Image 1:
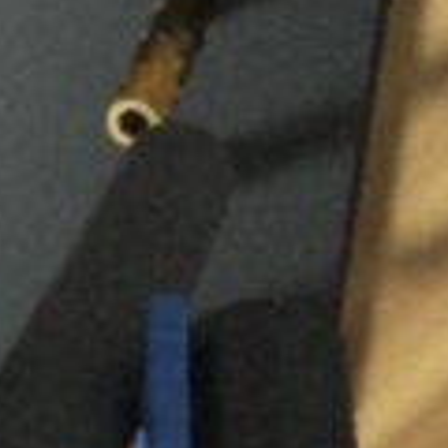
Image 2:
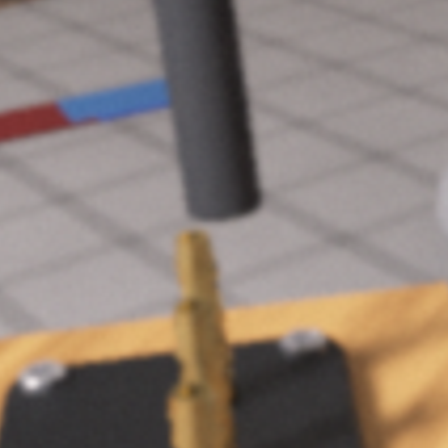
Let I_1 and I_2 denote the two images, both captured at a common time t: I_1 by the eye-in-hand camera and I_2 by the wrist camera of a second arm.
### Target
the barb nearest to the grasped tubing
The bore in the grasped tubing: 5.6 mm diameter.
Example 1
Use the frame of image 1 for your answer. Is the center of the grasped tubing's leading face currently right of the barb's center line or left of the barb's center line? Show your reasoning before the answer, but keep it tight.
Leading end at (178,173), barb at (133,123)
Gap along the axis ≈ 3.5 mm
Pushed straight on, it lands at (187,152)
Its miss has a component of 61.6 px right
Scale that way ≈ 12.95 px/mm
Offset = 61.6 / 12.95 = 4.8 mm
=> Right

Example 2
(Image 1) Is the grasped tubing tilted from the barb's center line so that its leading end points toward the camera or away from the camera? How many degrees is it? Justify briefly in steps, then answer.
If it were straight, the grasped tubing would be seen about 30° from end-on
It's seen about 25° from end-on
Its back end leans 30 - 25 = 5° toward the camera, so its leading end points away from the camera
=> Away, 5°
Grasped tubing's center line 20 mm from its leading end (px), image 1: (122,289)
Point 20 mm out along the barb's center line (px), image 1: (70,253)
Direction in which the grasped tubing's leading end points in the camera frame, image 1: [0.27, -0.33, 0.90]
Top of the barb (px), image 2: (191,236)
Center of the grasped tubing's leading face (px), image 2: (225,210)
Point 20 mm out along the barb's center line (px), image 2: (165,75)
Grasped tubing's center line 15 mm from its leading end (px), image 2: (206,85)
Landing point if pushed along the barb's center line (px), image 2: (229,237)

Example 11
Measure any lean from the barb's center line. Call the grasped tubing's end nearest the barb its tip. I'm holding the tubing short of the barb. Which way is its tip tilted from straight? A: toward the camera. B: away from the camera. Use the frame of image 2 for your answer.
A

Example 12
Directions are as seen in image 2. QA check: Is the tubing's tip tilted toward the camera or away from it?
The tip is tilted 6° toward the camera.

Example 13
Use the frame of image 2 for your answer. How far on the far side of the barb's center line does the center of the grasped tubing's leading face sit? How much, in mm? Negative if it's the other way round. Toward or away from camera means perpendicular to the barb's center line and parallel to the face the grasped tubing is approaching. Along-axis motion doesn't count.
-1.9

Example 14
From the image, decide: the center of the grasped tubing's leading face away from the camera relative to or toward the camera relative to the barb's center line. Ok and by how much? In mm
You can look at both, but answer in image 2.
Toward, 1.9 mm
